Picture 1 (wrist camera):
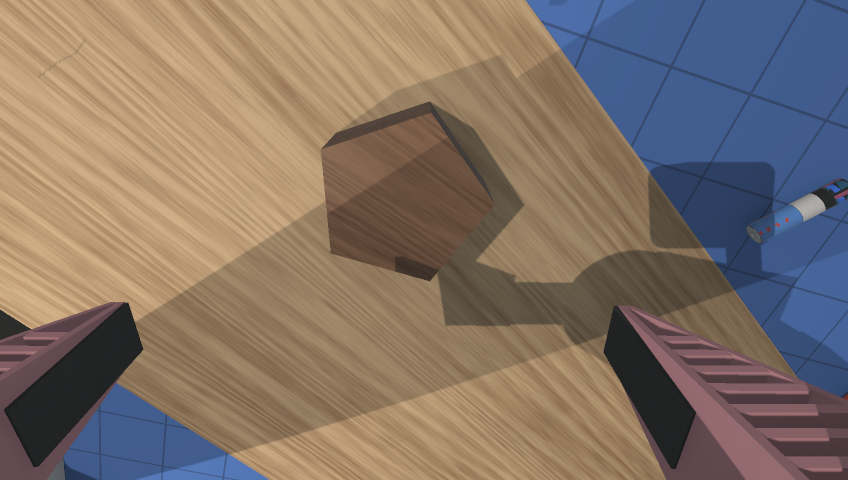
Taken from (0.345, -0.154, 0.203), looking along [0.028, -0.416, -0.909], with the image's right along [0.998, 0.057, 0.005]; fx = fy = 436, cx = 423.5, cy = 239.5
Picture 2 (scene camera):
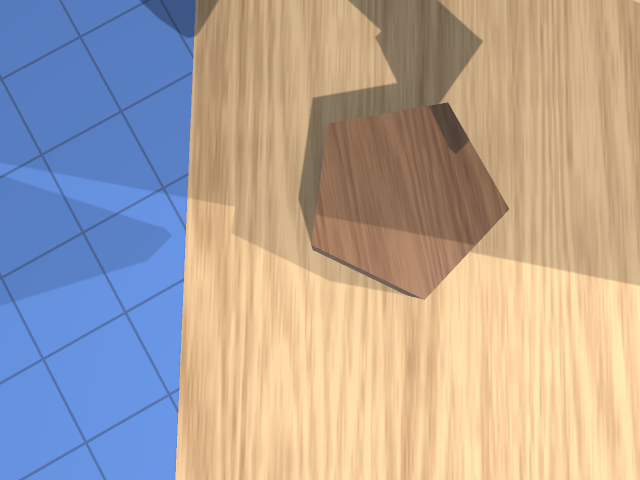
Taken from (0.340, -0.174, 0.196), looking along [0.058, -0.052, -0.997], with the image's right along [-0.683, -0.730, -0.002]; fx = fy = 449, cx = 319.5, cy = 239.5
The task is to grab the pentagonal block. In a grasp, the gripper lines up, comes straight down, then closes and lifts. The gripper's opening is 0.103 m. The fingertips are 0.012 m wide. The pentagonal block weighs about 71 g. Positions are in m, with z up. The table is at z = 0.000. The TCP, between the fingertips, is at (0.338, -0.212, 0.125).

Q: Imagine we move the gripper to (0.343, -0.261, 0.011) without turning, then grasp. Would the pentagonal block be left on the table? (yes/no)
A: yes
